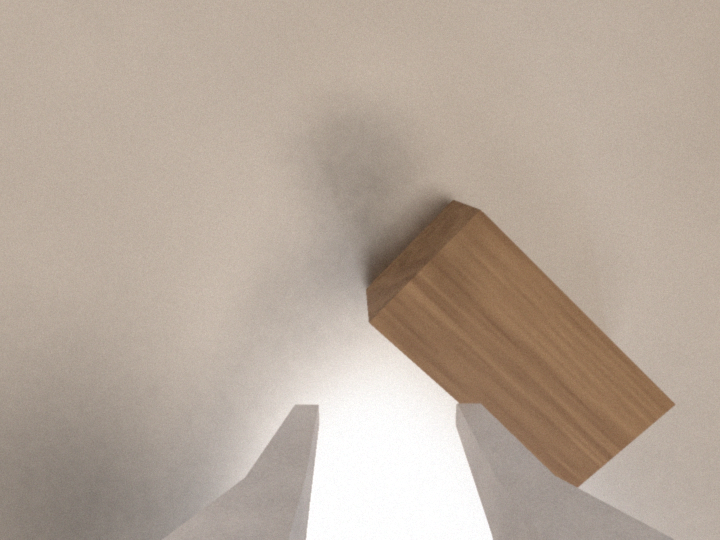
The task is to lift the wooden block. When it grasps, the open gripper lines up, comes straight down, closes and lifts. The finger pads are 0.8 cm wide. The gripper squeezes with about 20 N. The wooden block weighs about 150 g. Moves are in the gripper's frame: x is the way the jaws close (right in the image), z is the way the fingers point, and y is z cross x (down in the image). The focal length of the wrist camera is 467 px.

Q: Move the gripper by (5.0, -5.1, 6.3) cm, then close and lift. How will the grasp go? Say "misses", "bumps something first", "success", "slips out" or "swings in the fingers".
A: bumps something first
